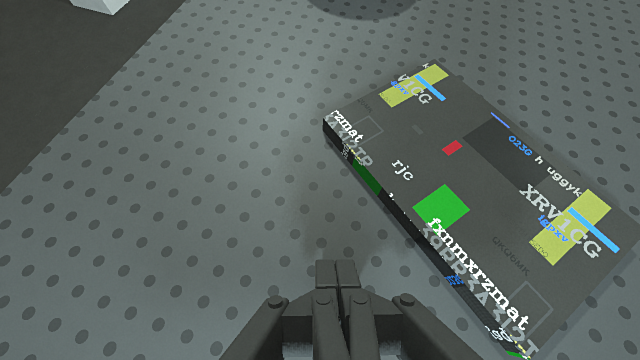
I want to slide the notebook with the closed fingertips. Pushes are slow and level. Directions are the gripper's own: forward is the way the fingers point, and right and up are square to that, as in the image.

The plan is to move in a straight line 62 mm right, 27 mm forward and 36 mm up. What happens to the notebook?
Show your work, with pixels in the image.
The push goes from (334, 277) to (450, 182).
In the image, it goes mostly right.
The center of mass is at (463, 173).
The push's line passes through the center of mass.
Pushing right, through the center of mass, slides it with almost no turn.
Answer: It slides along with almost no turn.
